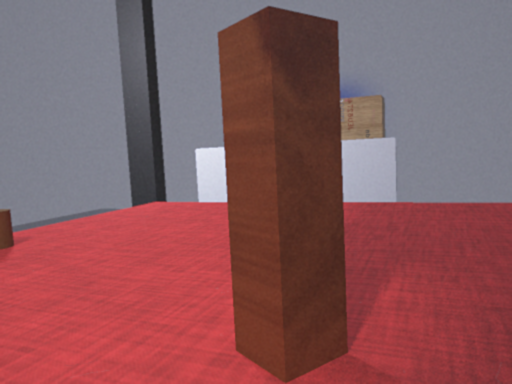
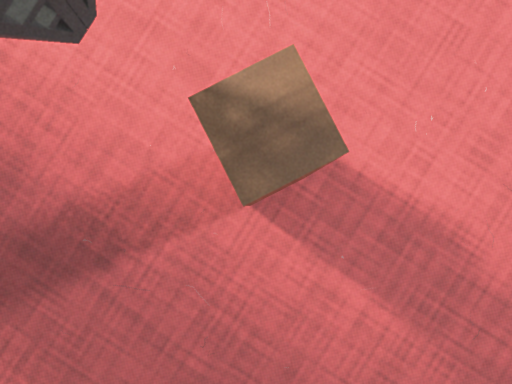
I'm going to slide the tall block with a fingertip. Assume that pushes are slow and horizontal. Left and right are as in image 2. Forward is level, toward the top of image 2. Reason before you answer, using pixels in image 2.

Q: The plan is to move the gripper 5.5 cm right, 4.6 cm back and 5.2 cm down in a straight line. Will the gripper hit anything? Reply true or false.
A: Path of the gripper's tip: (80, 25) to (297, 216)
Height above the table: 14.6 cm to 9.3 cm
After 3.1 cm, a finger hits the tall block at (188, 98).
Answer: true
